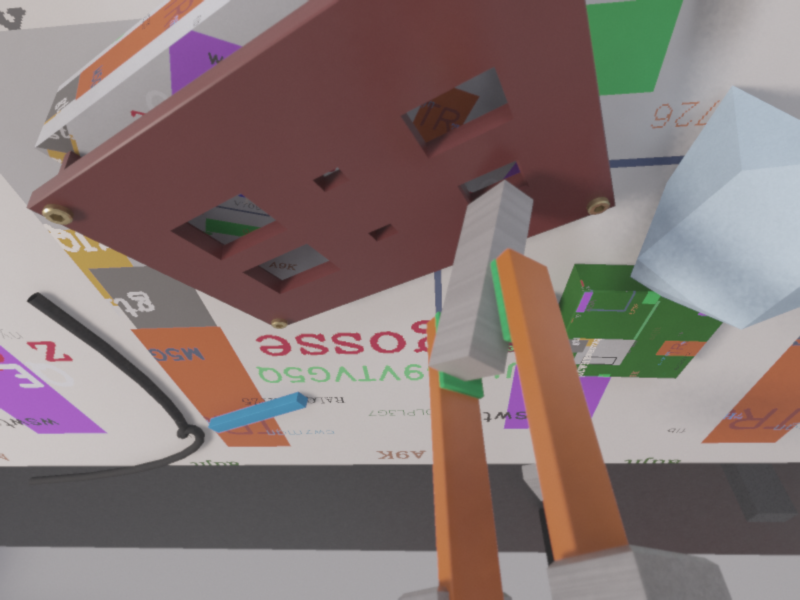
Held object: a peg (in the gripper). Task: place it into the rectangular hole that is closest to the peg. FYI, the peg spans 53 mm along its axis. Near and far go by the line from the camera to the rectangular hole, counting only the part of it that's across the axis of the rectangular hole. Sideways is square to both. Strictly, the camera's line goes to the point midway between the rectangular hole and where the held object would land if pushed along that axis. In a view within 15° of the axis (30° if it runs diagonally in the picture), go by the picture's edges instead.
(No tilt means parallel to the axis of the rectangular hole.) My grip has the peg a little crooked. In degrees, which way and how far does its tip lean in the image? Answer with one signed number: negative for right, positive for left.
-20°
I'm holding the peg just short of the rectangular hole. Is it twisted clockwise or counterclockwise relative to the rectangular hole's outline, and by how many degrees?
Counterclockwise, 31 degrees.
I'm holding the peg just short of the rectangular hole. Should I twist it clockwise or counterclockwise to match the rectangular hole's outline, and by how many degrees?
Clockwise, 31 degrees.
